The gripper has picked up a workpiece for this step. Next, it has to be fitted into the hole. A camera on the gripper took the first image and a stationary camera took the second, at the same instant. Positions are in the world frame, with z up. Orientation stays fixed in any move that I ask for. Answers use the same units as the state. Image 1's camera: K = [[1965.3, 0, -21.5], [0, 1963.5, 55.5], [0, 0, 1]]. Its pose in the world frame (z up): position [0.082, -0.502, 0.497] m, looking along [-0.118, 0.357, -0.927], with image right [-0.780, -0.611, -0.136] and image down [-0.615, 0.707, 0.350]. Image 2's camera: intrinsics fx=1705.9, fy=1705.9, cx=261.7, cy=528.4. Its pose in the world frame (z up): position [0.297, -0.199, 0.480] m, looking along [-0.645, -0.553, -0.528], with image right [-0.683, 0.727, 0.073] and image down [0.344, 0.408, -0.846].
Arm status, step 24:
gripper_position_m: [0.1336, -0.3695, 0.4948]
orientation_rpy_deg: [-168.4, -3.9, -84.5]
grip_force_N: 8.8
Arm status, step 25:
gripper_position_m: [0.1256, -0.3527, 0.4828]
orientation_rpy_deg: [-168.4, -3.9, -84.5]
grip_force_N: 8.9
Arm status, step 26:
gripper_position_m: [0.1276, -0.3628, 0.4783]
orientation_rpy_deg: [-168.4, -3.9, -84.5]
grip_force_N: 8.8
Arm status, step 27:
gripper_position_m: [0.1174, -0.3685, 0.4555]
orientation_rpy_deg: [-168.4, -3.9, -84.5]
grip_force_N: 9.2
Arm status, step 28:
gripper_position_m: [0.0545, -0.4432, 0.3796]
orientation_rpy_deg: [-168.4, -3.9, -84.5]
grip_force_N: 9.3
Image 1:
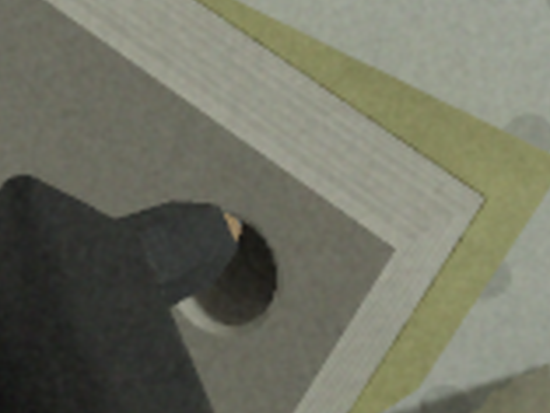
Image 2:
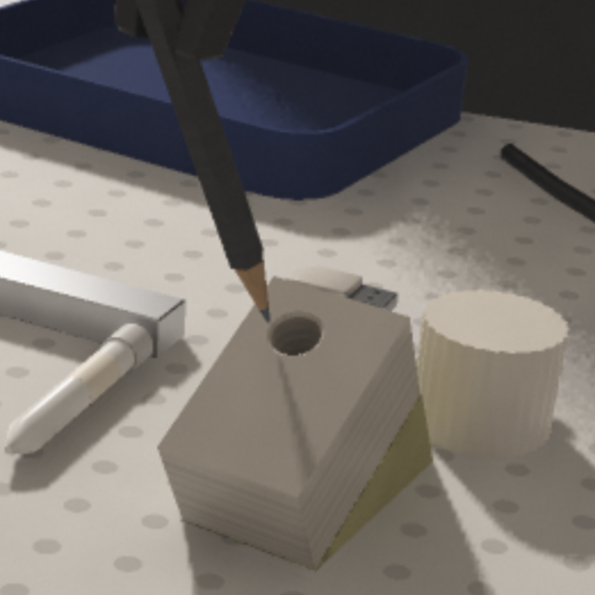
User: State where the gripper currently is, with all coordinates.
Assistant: [0.0545, -0.4432, 0.3796]
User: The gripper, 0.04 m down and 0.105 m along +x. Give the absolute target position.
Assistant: [0.1595, -0.4432, 0.3396]
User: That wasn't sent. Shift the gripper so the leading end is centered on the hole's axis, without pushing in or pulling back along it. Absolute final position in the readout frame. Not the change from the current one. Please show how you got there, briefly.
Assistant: Now at [0.0545, -0.4432, 0.3796]
Move by [-0.0020, 0.0061, 0.0003]
x: 0.0545 - 0.0020 = 0.0525
y: -0.4432 + 0.0061 = -0.4371
z: 0.3796 + 0.0003 = 0.3799
So: [0.0525, -0.4371, 0.3799]
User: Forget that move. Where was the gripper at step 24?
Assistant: [0.1336, -0.3695, 0.4948]
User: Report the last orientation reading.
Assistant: [-168.4, -3.9, -84.5]
